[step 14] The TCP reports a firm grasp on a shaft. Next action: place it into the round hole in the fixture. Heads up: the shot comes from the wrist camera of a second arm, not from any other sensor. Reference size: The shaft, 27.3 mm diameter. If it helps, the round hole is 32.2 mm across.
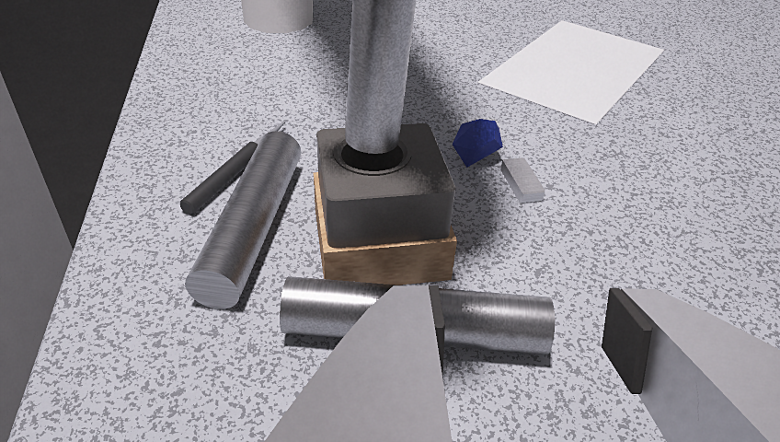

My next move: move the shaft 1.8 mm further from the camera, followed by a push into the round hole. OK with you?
No. Tilt the shaft's top 3 deg to the left, pivoting on its tip. Then make that move, and slide it straight in.
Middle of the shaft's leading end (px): (372, 138)
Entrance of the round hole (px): (372, 150)
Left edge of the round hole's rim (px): (341, 149)
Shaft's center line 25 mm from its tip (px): (376, 94)
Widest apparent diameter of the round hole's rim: 62 px
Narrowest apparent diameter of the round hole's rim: 35 px
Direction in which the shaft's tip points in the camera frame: [-0.10, 0.77, 0.63]
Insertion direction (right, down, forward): [-0.04, 0.76, 0.65]
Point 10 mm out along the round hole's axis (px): (372, 134)
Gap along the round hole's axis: 8.5 mm
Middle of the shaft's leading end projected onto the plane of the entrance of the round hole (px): (371, 152)
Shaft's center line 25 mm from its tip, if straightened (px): (373, 94)
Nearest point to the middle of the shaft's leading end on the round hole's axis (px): (372, 136)
